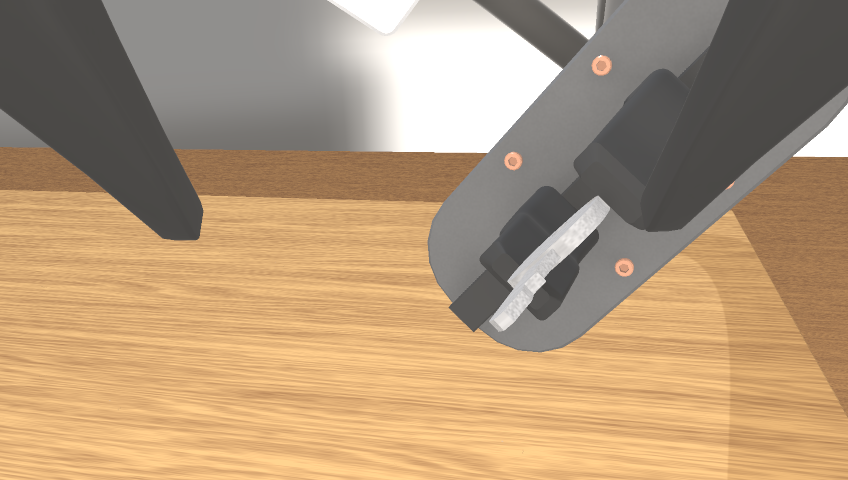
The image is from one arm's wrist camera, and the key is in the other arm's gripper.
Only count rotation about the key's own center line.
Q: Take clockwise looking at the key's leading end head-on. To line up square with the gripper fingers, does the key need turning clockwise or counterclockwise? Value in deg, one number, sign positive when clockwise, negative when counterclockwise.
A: -2
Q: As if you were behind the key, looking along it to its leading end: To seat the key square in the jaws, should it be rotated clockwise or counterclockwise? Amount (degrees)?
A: clockwise, 2°
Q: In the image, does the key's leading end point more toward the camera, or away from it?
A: toward
